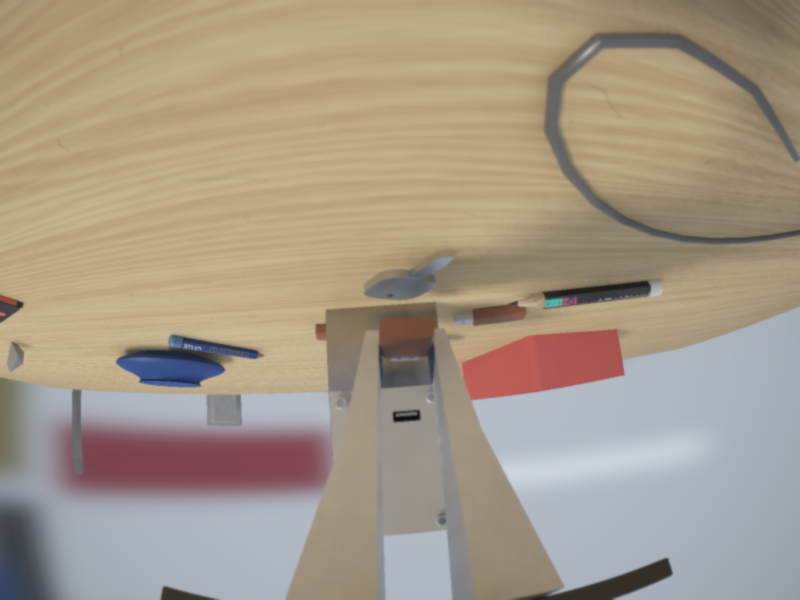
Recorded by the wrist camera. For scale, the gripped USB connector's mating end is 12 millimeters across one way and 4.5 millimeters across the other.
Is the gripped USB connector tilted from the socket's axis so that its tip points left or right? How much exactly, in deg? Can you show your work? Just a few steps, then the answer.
Tip at [404, 355]
30 mm back along its center line: [406, 338]
If it were straight, that would be at [407, 342]
The difference has a component of 1.0 px left
At about 2.84 px/mm, that's 1.0 / 2.84 = 0.4 mm
Its rear end leans asin(0.4 / 30) = 1° that way, so its tip points right
Final answer: Right, 1 deg

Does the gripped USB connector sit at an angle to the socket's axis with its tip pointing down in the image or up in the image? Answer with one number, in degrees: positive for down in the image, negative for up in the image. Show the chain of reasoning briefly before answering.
Tip at [404, 355]
30 mm back along its center line: [406, 338]
If it were straight, that would be at [407, 342]
The difference has a component of 4.9 px up in the image
At about 2.79 px/mm, that's 4.9 / 2.79 = 1.8 mm
Its rear end leans asin(1.8 / 30) = 3° that way, so its tip points down in the image
Final answer: 3

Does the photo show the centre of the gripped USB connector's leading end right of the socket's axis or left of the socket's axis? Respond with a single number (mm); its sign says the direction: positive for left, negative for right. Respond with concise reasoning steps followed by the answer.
Tip at [404, 355], socket at [406, 416]
Gap along the axis ≈ 12.0 mm
Pushed straight in, it lands at [404, 359]
Its miss has a component of 2.6 px left
Scale that way ≈ 2.2 px/mm
Offset = 2.6 / 2.2 = 1.2 mm
Final answer: 1.2

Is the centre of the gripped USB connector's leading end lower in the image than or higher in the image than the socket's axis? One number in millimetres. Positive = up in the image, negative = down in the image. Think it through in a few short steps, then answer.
Tip at [404, 355], socket at [406, 416]
Gap along the axis ≈ 12.0 mm
Pushed straight in, it lands at [404, 359]
Its miss has a component of 56.7 px up in the image
Scale that way ≈ 2.17 px/mm
Offset = 56.7 / 2.17 = 26.1 mm
Final answer: 26.1

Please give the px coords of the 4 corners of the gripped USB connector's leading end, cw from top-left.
[390, 351], [418, 350], [419, 360], [391, 361]

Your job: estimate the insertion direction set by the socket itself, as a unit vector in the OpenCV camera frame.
[-0.02, 0.29, 0.96]

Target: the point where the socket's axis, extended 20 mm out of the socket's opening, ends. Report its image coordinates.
[408, 416]

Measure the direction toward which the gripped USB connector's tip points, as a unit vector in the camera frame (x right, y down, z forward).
[0.00, 0.35, 0.94]

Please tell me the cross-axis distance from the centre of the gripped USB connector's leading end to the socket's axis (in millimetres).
26.1 mm
